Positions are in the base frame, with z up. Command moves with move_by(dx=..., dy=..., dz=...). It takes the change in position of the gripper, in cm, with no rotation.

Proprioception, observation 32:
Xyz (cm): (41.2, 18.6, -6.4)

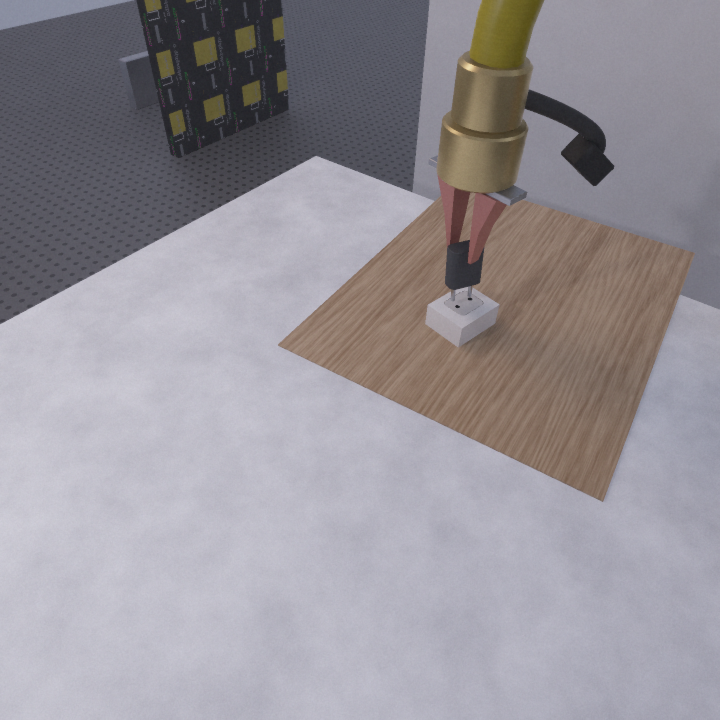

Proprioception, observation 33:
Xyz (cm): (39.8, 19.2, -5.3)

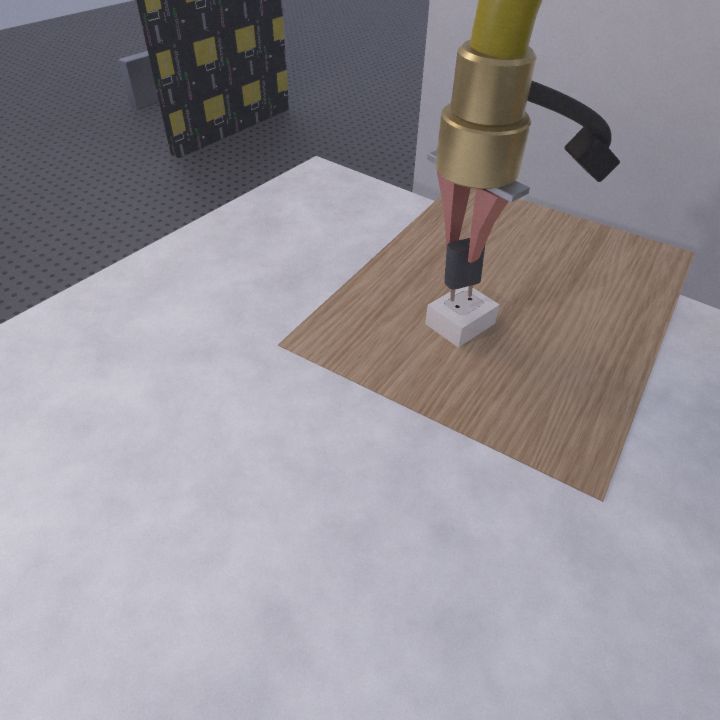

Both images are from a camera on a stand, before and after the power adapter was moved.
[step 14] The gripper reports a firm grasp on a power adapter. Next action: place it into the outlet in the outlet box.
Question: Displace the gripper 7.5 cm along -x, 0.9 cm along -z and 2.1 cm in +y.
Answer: move_by(dx=-7.5, dy=2.1, dz=-0.9)

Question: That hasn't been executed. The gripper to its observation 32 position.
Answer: move_by(dx=1.4, dy=-0.6, dz=-1.1)
